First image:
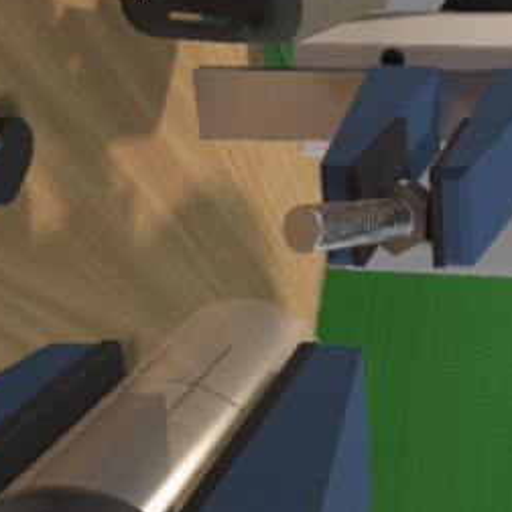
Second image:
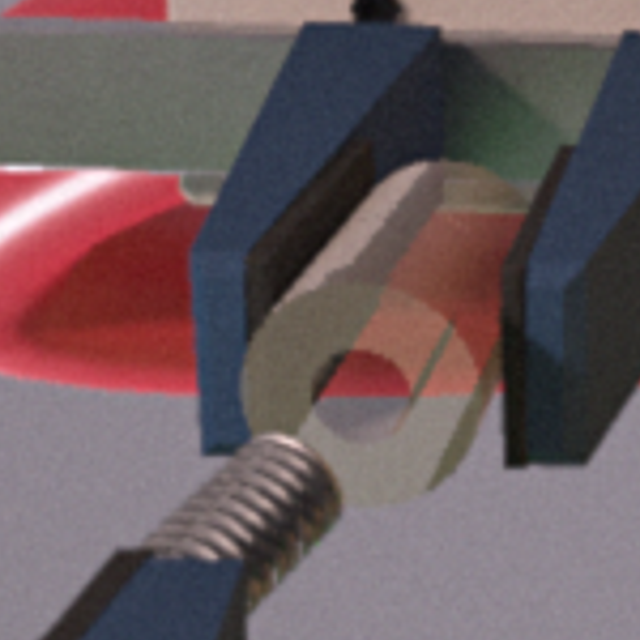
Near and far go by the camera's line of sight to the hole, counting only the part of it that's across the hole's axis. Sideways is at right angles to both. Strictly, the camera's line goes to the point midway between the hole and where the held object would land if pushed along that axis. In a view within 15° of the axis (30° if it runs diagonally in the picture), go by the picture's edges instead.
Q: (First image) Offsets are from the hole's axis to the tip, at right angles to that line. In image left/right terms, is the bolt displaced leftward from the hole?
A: Yes
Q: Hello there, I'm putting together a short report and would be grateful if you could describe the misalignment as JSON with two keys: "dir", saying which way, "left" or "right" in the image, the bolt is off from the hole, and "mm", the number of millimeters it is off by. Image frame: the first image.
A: {"dir": "left", "mm": 5.9}
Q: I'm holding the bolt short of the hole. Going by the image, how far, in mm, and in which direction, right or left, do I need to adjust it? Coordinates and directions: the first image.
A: 5.9 mm, right
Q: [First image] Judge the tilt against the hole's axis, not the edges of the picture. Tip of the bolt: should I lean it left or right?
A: Right.
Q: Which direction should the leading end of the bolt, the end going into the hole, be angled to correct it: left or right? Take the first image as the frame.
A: right
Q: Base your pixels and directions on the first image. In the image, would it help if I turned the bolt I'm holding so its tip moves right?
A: Yes
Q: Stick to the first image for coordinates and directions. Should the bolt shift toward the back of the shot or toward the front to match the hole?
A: Toward the back
